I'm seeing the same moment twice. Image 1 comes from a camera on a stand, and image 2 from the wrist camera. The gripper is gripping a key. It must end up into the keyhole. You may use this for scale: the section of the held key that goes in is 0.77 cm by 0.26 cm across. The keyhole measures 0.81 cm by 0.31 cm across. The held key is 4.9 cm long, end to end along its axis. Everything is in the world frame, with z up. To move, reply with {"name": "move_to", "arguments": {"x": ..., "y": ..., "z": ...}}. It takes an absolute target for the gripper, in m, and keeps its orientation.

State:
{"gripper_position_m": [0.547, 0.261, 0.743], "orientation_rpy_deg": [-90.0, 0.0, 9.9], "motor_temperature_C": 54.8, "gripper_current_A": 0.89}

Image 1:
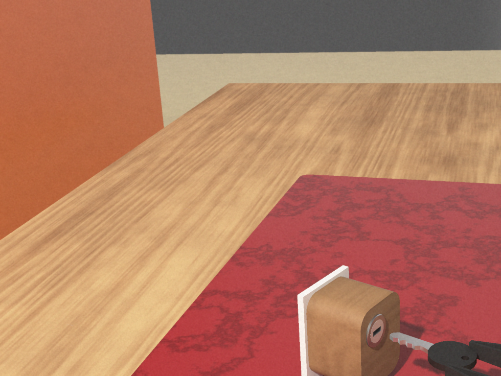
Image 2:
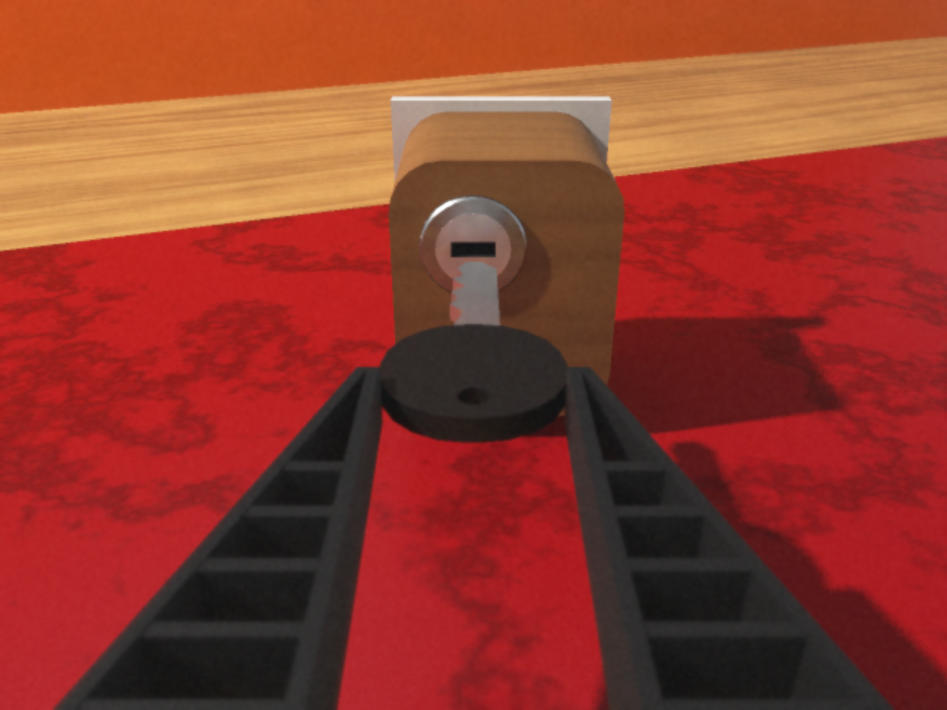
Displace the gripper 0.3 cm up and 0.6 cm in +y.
{"name": "move_to", "arguments": {"x": 0.547, "y": 0.267, "z": 0.746}}
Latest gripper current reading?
0.89 A
